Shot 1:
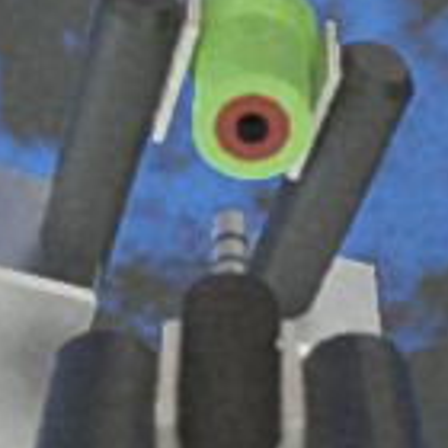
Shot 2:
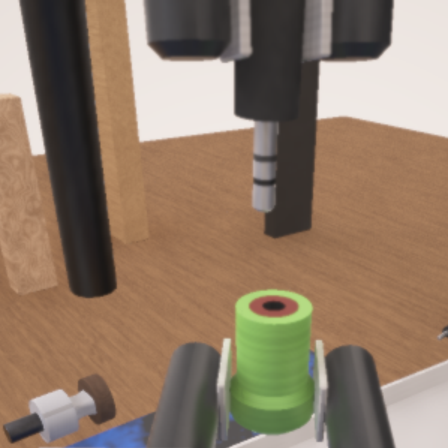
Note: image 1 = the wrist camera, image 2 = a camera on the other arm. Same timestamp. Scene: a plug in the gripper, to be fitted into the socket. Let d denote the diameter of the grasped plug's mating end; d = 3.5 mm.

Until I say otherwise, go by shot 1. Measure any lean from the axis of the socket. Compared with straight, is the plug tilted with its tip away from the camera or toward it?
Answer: It's tilted with its tip toward the camera.

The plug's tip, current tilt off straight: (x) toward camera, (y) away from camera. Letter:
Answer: x
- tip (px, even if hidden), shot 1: [230, 220]
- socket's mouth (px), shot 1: [252, 128]
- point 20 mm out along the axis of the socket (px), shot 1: [252, 229]
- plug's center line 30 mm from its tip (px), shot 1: [229, 429]
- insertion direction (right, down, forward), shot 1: [0.02, -0.68, 0.73]
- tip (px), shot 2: [263, 209]
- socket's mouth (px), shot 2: [273, 306]
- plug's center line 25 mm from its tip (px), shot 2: [269, 27]
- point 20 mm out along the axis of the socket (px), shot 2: [276, 192]
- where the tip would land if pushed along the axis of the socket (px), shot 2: [262, 308]
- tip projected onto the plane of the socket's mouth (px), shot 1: [232, 132]

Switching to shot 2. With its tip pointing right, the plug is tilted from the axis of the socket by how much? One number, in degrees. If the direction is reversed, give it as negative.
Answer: -1
